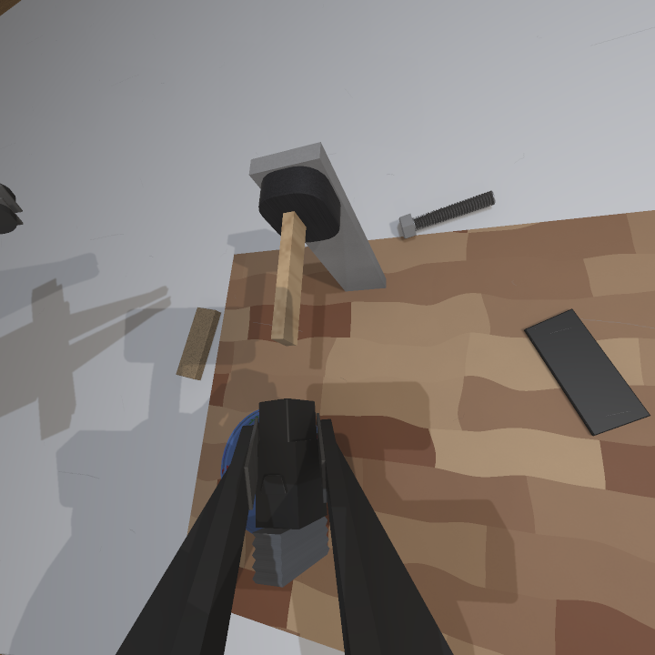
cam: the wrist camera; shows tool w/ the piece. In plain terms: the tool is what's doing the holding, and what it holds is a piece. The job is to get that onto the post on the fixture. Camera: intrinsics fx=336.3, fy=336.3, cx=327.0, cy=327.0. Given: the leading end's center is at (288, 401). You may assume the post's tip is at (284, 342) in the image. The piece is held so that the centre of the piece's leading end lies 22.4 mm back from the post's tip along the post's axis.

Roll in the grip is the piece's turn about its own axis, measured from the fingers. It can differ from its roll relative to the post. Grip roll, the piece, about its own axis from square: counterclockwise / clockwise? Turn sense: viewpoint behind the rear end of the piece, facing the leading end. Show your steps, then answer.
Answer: Across its leading end, its midline runs from (274, 403) to (302, 399)
Square in the fingers, that would run from (271, 402) to (304, 400)
So it's rolled about 30° counterclockwise
Answer: counterclockwise
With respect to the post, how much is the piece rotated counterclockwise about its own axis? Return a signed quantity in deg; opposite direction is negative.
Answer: 7
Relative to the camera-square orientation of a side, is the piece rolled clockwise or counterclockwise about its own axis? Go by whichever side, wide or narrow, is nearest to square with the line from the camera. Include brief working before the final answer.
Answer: Across its leading end, its midline runs from (274, 403) to (302, 399)
Square to the camera, that would run from (271, 402) to (304, 400)
So it's rolled about 33° counterclockwise
Answer: counterclockwise
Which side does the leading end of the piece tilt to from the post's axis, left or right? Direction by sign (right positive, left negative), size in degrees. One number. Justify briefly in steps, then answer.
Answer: Leading end at (288, 401)
50 mm back along its center line: (294, 562)
If it were straight, that would be at (275, 559)
The difference has a component of 19.0 px right
At about 3.14 px/mm, that's 19.0 / 3.14 = 6.1 mm
Its rear end leans asin(6.1 / 50) = 7° that way, so its leading end points left
Answer: -7
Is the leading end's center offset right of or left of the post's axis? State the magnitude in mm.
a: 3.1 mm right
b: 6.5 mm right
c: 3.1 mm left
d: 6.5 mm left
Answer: a
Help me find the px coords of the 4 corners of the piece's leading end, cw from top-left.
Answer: (257, 402), (287, 398), (315, 401), (288, 404)
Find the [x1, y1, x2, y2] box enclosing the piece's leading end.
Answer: [257, 398, 315, 404]
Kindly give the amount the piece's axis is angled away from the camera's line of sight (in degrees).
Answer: 84 degrees
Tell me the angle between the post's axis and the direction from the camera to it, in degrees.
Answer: 78 degrees
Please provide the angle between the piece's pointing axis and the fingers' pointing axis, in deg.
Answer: 57 degrees
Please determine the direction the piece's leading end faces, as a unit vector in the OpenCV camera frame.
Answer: [-0.08, -0.95, 0.31]
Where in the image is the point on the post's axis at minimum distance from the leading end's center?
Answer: (279, 401)
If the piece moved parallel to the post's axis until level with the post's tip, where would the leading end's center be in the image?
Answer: (292, 341)
